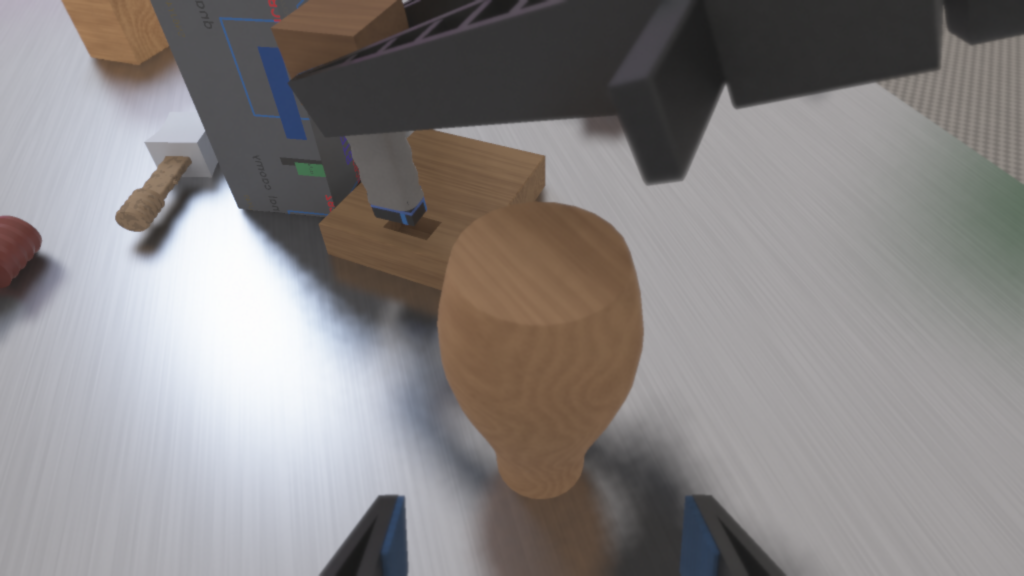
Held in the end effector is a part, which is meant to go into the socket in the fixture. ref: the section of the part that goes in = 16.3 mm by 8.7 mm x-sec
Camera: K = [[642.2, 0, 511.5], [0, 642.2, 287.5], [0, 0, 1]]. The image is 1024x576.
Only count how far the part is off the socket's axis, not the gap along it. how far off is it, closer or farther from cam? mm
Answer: closer, 6 mm
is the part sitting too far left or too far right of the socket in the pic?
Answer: too far left
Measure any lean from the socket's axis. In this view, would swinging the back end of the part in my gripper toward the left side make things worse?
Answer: Yes
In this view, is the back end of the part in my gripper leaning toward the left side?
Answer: Yes
